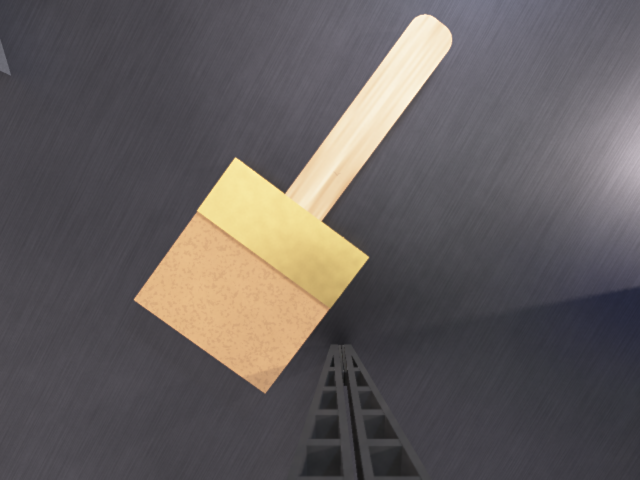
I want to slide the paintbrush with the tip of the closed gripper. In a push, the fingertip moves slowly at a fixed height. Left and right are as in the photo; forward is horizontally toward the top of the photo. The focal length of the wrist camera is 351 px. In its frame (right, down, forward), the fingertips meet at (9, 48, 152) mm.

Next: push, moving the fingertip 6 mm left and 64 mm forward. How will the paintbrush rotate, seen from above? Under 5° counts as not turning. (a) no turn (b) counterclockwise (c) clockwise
b

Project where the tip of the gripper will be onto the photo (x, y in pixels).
(326, 203)
